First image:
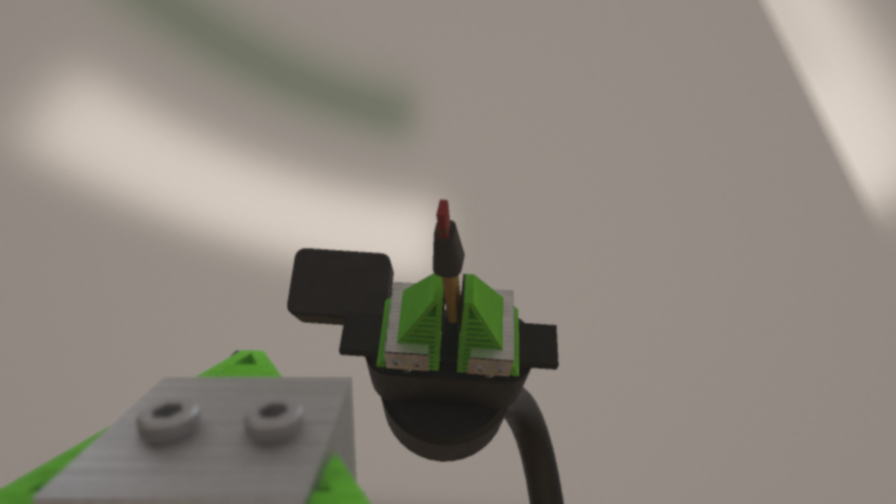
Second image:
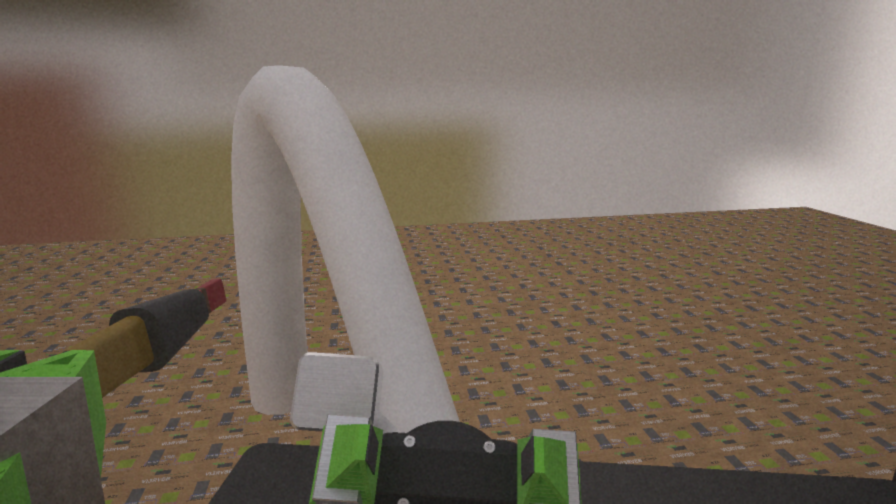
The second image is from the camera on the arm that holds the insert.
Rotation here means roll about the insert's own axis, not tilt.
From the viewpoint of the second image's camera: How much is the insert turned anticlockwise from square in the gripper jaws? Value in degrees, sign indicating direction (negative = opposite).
7
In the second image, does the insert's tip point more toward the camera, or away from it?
away
